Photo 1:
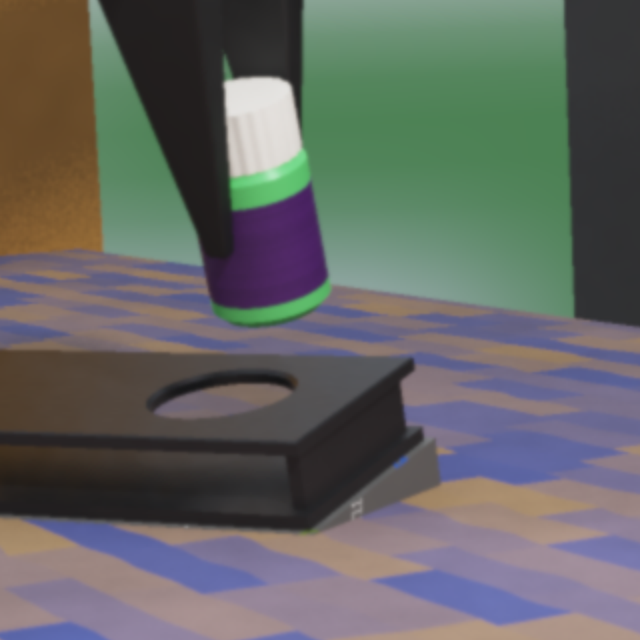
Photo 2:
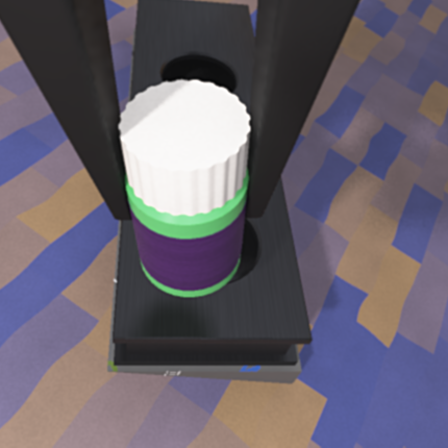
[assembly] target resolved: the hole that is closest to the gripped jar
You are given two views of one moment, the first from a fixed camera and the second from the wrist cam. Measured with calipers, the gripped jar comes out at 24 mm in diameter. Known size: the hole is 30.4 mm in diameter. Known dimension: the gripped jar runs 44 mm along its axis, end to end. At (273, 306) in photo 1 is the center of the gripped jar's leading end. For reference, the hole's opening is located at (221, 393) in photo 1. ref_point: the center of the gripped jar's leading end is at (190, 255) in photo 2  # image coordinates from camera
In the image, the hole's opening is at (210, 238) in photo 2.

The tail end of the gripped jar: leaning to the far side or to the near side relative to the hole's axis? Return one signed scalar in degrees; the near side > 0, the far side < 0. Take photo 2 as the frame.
2.4
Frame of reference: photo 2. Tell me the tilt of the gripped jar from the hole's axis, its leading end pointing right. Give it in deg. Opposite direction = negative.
6.5
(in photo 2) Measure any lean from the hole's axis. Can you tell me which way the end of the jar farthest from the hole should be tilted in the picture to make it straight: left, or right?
Right
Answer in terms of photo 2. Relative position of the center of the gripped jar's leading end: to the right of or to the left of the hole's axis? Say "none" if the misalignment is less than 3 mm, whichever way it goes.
left
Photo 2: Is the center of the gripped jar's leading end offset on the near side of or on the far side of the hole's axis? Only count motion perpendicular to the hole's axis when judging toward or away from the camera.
near side
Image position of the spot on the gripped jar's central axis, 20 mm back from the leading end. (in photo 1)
(255, 213)
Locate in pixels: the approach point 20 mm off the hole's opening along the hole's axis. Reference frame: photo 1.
(207, 300)
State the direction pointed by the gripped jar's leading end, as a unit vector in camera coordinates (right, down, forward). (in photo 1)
[0.18, 0.90, 0.41]
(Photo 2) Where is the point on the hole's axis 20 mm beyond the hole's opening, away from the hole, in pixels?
(219, 196)
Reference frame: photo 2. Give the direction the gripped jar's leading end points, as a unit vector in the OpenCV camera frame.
[0.01, 0.62, 0.79]
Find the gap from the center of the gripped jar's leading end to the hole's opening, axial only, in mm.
21.6 mm
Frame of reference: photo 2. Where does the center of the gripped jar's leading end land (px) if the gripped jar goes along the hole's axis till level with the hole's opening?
(183, 298)
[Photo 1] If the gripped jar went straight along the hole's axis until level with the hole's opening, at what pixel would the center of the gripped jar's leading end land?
(288, 409)
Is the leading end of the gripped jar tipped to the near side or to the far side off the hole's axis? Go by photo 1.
far side
